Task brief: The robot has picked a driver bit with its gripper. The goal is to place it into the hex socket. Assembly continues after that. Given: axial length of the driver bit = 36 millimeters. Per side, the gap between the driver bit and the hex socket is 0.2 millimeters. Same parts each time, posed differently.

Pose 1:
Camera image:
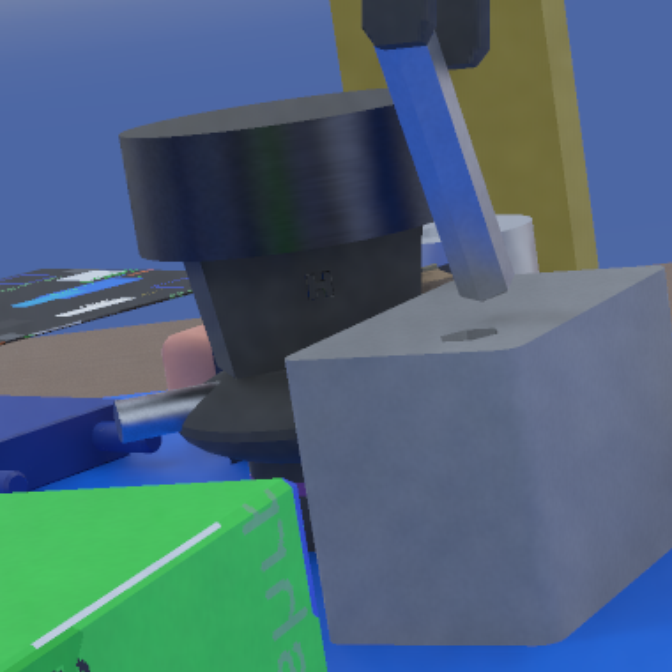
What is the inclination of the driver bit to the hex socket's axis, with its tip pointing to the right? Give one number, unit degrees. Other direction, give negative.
+9.4

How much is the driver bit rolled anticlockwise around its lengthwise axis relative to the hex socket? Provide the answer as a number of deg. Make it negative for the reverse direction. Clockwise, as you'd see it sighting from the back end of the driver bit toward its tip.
-23.4

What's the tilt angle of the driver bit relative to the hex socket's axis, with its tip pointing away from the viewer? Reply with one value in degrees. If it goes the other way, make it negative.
+19.2

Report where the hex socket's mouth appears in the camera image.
(469, 334)

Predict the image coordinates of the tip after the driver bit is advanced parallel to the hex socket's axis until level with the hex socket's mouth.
(492, 319)

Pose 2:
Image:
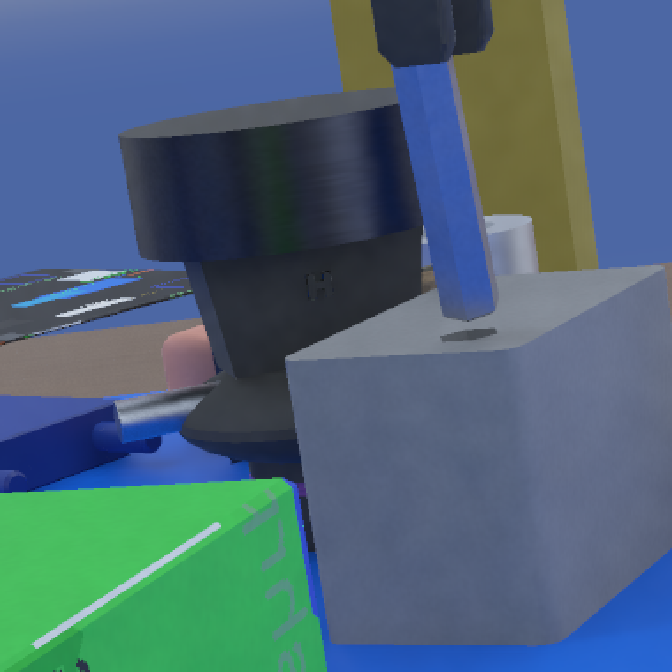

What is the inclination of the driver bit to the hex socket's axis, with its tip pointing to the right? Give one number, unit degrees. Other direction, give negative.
+2.9

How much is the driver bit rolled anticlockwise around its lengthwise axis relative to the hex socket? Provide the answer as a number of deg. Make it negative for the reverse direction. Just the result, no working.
-14.3

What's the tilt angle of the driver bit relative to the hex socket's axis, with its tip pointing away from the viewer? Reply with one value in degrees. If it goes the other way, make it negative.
+15.7

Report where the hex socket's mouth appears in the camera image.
(469, 334)

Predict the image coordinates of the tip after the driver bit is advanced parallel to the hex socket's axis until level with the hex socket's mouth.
(476, 339)

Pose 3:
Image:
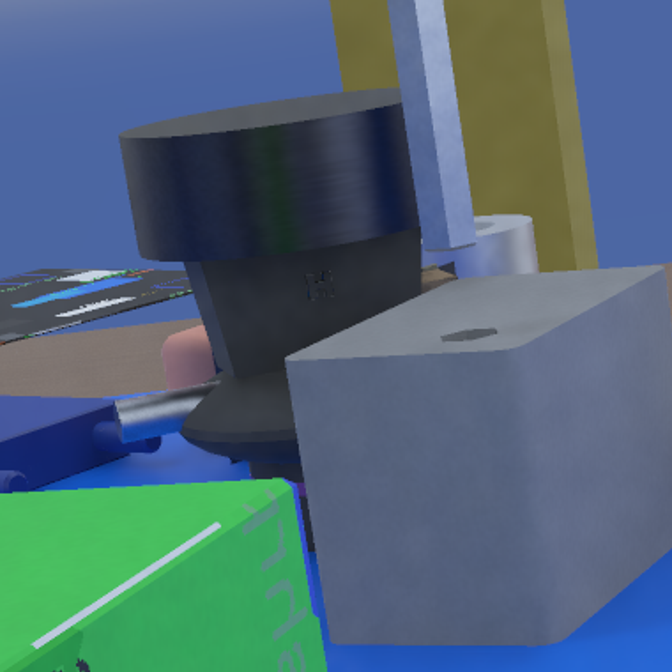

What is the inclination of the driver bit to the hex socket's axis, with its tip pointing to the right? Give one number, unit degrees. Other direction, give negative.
0.0

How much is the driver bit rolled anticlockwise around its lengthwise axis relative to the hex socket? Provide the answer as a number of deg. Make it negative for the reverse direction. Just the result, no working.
-3.6

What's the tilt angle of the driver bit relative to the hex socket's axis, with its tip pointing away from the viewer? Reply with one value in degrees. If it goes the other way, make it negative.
+0.1

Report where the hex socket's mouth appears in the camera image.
(469, 334)

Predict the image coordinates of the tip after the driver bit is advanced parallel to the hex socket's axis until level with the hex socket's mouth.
(463, 337)

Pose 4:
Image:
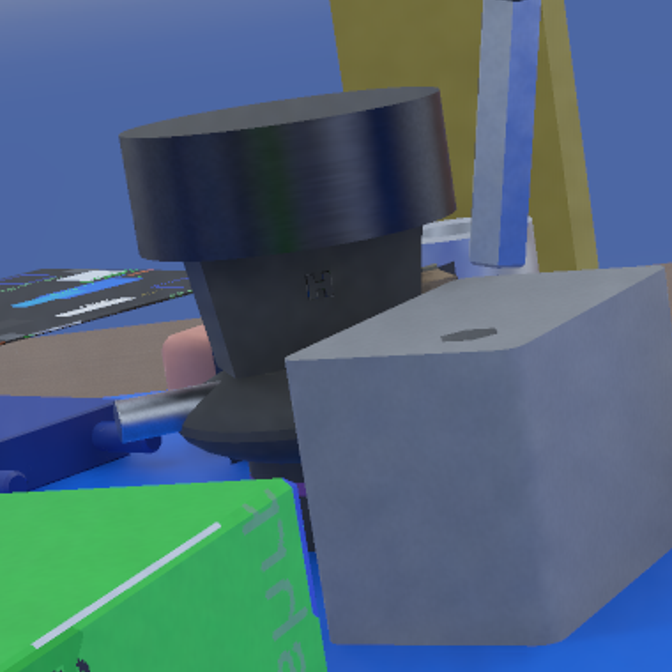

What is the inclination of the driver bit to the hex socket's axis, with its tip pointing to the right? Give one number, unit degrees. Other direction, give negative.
-11.1

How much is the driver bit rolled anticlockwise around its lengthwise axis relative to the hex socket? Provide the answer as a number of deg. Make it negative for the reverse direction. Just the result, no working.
-3.4

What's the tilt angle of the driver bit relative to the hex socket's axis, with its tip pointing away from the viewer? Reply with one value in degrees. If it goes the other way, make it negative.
+1.1

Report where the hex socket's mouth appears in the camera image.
(469, 334)

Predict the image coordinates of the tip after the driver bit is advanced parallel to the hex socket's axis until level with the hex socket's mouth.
(508, 345)
